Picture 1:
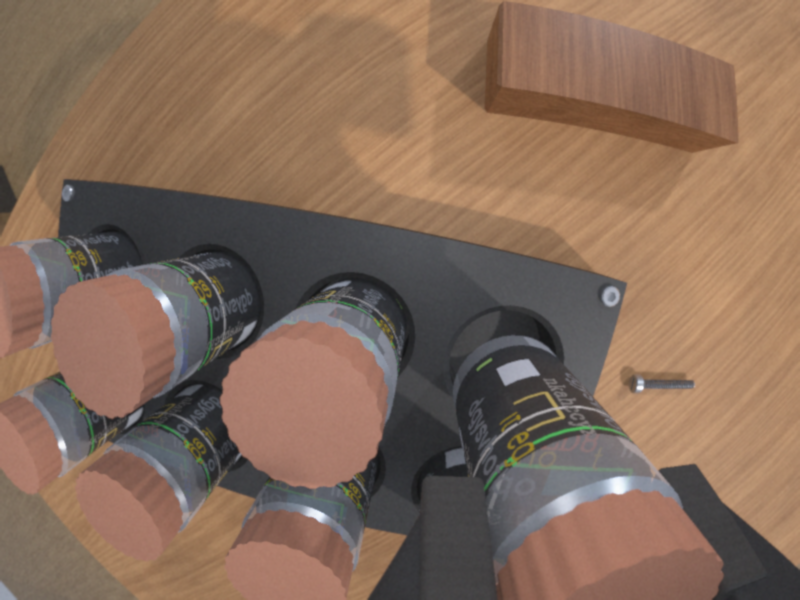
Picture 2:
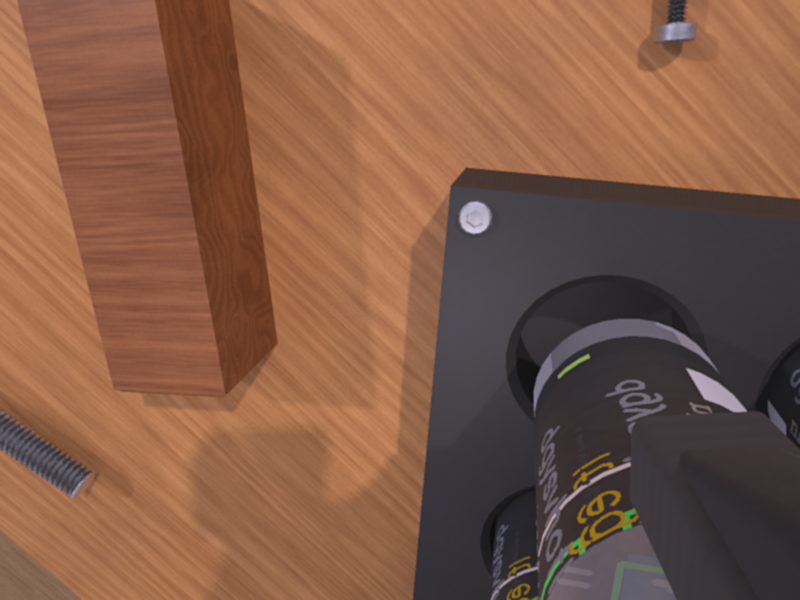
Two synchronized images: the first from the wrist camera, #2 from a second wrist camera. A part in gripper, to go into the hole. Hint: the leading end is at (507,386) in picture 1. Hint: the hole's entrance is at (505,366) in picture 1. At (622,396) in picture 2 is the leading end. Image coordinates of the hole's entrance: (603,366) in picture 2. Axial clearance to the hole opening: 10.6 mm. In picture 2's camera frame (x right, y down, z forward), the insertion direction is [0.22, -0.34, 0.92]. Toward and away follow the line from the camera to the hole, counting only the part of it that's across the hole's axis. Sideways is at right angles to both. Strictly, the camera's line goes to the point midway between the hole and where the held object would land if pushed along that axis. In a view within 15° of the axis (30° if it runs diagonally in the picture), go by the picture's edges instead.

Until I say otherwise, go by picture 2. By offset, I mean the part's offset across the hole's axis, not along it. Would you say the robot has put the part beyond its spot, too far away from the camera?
Yes
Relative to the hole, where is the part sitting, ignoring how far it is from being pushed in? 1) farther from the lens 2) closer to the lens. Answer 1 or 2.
1
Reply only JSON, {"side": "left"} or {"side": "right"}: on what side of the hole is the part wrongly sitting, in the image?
{"side": "right"}
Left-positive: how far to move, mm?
2 mm
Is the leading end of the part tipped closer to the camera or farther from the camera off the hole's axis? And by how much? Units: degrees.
farther, 1 degree
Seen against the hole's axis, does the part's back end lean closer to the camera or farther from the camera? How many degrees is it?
closer, 1 degree
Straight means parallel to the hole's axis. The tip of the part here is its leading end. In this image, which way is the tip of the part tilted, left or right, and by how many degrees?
Left, 2 degrees
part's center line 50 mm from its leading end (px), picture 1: (561,495)
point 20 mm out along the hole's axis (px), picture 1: (518,391)
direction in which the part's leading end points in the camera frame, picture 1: [0.03, -0.21, 0.98]
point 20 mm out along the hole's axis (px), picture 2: (614,417)
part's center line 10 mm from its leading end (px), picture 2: (631,423)
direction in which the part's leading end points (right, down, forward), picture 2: [0.20, -0.31, 0.93]
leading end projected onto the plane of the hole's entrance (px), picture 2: (615,371)
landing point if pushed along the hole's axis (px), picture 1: (501,373)
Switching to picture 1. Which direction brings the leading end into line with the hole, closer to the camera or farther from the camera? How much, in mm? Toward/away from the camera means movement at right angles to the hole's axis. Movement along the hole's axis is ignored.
closer, 2 mm
